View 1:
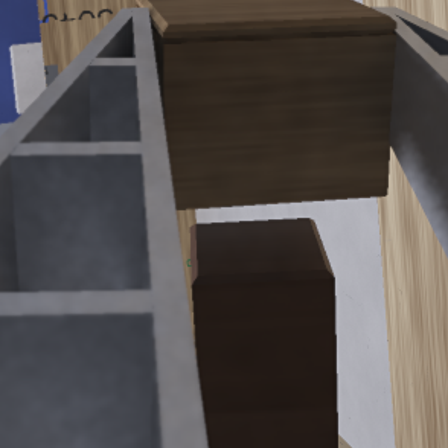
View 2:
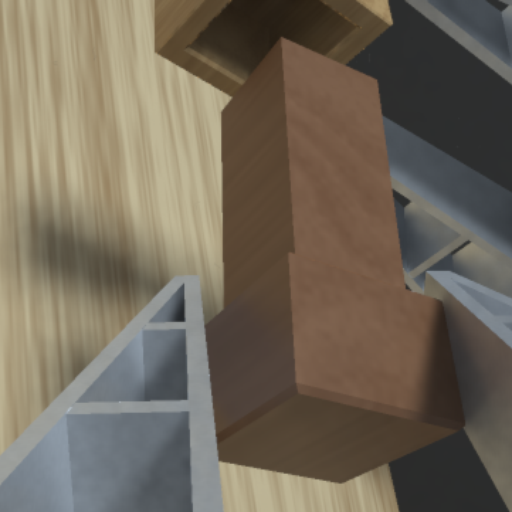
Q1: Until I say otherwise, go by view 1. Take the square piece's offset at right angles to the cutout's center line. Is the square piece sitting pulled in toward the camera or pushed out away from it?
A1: Pulled in toward the camera, 5.2 mm.
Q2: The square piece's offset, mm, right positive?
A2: 1.2 mm
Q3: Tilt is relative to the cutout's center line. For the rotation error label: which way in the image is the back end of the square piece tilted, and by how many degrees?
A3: Right, 3.1°
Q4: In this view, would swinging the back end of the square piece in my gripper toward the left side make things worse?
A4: No
